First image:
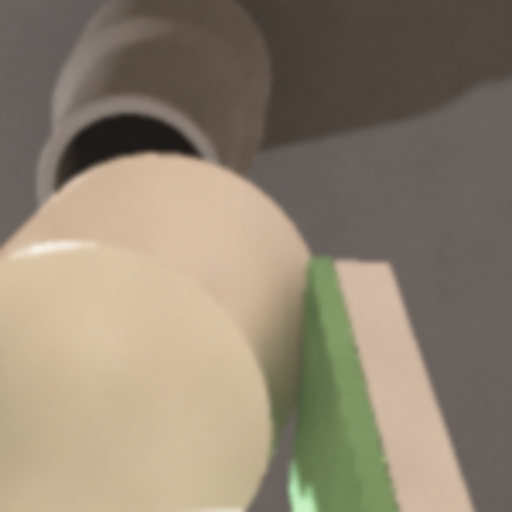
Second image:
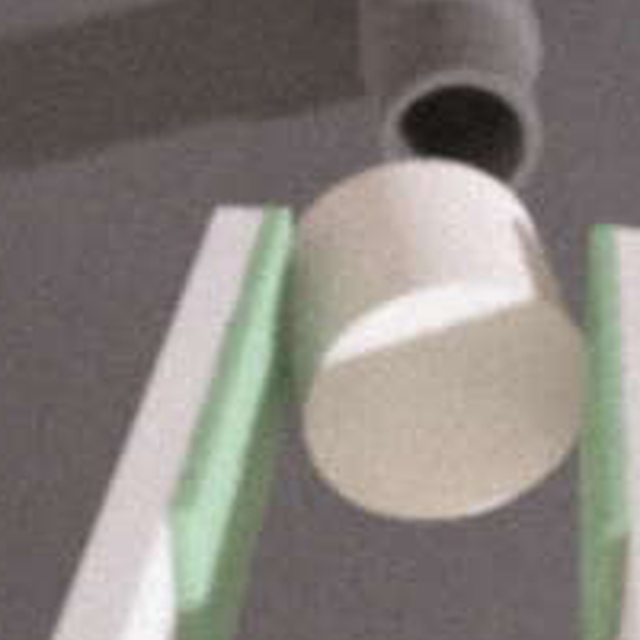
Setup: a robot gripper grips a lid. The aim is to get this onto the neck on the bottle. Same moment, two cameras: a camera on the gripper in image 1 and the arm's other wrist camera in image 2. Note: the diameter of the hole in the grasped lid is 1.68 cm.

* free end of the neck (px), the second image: [459, 144]
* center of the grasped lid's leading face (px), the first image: [169, 303]
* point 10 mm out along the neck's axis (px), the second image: [465, 195]
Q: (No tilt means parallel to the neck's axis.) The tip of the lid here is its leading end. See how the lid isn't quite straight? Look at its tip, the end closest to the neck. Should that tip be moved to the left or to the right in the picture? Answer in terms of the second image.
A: Right
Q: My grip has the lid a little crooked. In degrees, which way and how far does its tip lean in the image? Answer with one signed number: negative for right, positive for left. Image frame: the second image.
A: 8.7°
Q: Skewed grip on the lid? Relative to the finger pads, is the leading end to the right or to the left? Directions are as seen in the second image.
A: left
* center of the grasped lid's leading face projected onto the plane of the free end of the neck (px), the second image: [404, 141]
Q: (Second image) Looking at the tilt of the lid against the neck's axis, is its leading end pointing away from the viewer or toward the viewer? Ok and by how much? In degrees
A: toward, 1.0 degrees
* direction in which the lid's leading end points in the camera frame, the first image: [0.24, -0.37, 0.90]
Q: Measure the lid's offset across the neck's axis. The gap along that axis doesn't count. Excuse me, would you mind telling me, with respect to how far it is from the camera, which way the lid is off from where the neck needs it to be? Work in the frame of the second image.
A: Too near the camera
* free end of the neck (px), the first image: [132, 189]
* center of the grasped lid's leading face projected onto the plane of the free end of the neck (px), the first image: [196, 195]
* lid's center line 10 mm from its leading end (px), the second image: [432, 341]
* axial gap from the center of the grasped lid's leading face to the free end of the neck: 23.2 mm
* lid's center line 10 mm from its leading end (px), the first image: [131, 358]
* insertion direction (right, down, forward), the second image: [-0.16, -0.51, 0.84]
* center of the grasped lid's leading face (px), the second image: [409, 273]
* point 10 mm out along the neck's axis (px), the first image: [117, 230]
